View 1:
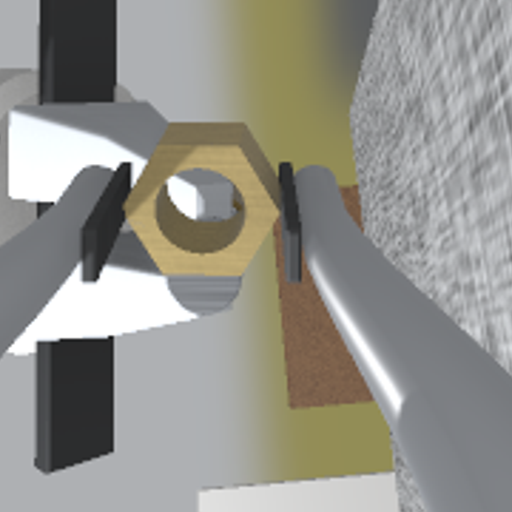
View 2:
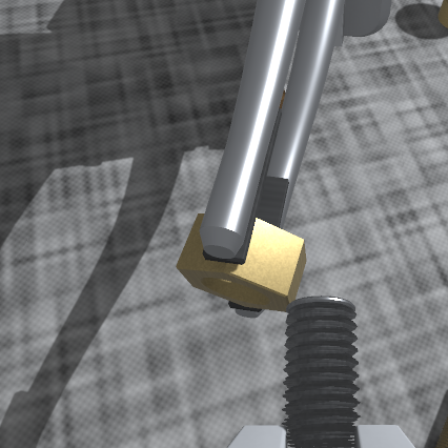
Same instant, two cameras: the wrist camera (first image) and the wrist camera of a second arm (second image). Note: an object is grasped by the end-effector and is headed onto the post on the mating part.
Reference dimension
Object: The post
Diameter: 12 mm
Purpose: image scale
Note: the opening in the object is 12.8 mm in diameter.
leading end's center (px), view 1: [209, 182]
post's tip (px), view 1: [203, 277]
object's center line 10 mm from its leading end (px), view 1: [200, 211]
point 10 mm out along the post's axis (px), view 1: [199, 294]
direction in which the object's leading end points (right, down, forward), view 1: [0.07, -0.22, 0.97]
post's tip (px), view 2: [321, 306]
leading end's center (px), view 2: [235, 291]
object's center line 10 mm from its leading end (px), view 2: [254, 239]
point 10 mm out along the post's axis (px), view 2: [321, 251]
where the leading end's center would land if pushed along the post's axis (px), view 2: [234, 308]
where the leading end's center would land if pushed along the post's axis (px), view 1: [210, 180]

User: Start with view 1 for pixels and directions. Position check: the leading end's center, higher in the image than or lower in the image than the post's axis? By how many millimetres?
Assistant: 14.7 mm higher

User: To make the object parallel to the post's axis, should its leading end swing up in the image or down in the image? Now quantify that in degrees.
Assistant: 15 degrees down

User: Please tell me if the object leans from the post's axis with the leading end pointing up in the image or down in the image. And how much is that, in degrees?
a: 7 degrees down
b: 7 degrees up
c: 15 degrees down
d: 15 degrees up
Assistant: d

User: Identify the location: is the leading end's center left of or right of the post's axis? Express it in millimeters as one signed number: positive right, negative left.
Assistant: 1.0

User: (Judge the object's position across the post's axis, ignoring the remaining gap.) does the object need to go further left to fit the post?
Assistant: yes

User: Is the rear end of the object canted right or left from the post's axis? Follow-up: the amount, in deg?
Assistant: 4 degrees left

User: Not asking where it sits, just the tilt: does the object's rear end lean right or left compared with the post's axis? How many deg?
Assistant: 4 degrees left
